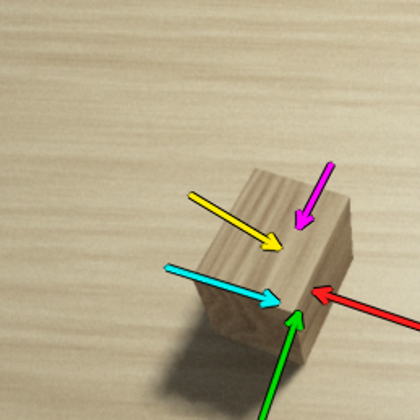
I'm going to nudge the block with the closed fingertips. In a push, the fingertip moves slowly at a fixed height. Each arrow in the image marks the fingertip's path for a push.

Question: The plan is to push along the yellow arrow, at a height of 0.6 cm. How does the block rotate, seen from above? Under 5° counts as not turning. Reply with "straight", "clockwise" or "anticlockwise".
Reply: clockwise
